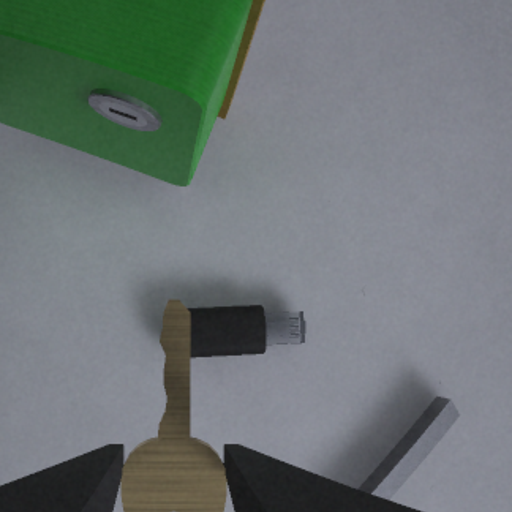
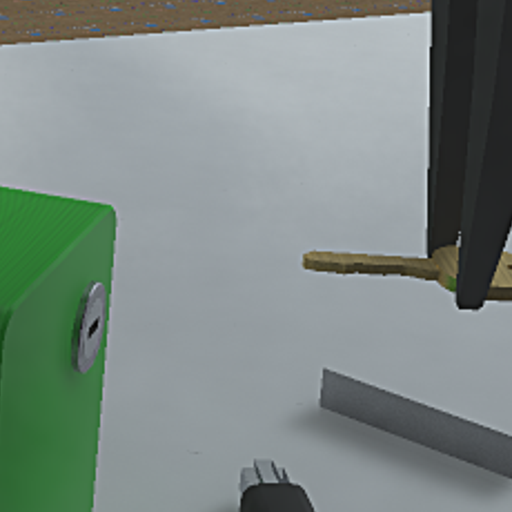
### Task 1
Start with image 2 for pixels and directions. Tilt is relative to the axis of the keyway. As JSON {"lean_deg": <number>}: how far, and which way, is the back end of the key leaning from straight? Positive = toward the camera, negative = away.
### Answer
{"lean_deg": -20.3}

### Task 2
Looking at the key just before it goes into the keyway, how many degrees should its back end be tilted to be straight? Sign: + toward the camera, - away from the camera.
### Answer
+20.3°

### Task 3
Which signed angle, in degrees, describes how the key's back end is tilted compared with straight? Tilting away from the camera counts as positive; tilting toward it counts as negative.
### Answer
+20.3°

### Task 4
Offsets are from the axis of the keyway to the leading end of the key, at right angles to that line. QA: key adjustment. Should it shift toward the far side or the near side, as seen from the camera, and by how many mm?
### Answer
Near side, 22.8 mm

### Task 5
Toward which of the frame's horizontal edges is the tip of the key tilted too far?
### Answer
Toward the bottom edge

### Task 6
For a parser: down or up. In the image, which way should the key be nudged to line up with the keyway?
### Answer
down
